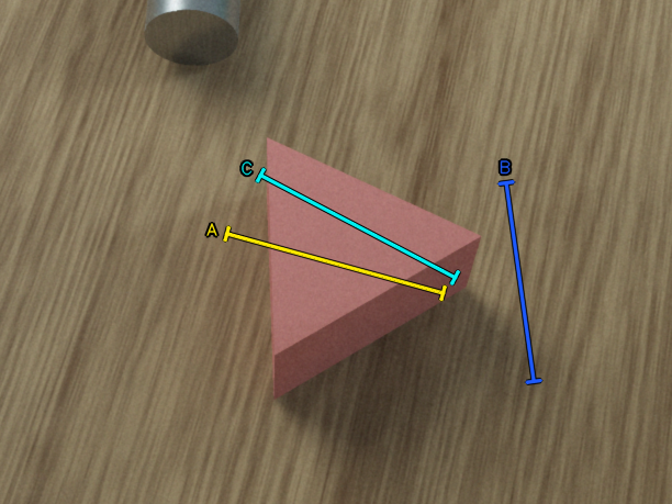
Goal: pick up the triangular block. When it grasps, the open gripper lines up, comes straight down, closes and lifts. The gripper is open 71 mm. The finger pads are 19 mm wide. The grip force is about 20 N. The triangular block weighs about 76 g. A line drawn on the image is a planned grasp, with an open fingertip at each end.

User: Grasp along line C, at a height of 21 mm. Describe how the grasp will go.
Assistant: A finger hits the triangular block on the way in.
